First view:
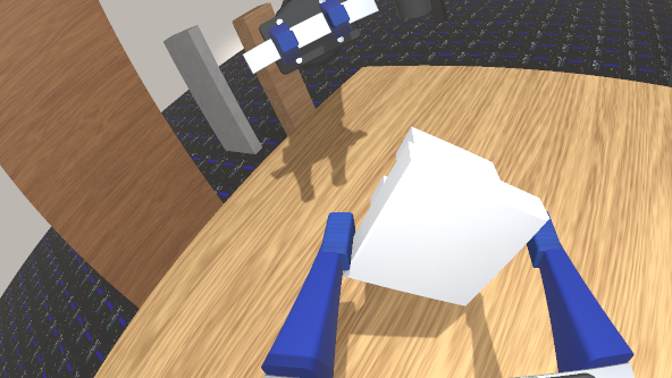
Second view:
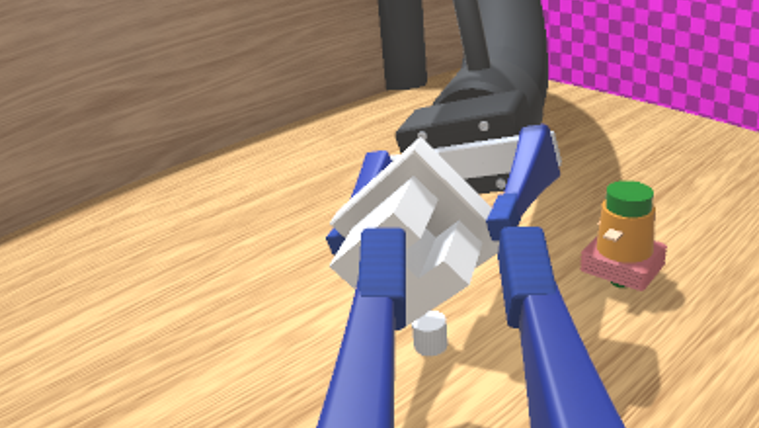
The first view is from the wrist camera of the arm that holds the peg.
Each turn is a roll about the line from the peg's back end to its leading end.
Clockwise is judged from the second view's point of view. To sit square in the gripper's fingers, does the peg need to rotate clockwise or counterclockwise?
clockwise
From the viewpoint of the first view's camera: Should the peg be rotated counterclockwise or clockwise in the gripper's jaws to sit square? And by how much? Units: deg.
counterclockwise, 28°
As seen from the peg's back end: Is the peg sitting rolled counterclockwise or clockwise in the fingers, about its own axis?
clockwise
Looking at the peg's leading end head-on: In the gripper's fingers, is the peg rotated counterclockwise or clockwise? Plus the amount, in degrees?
counterclockwise, 28°
